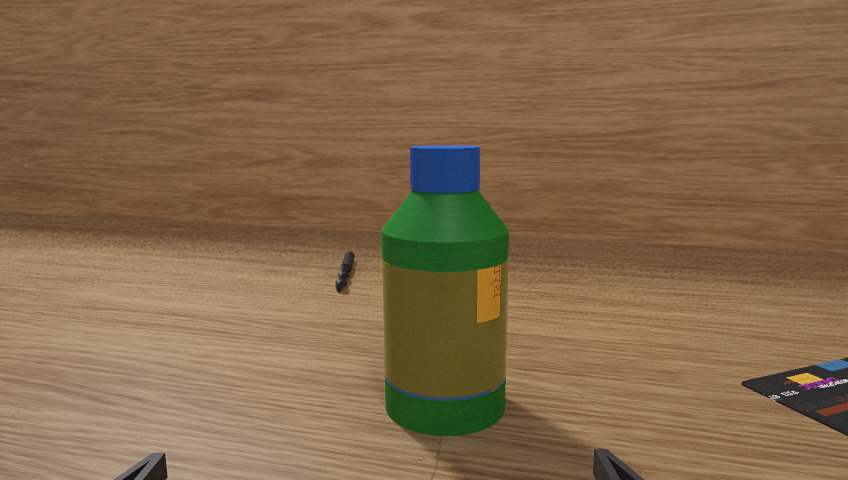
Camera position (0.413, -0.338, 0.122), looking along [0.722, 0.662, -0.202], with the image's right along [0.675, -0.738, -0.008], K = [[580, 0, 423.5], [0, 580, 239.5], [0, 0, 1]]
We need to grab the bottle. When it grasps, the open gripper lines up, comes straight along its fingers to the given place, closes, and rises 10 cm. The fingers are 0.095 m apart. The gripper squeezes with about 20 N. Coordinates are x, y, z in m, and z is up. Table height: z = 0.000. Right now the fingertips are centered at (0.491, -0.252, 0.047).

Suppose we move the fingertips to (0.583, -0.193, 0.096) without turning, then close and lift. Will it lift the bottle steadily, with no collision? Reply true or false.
false
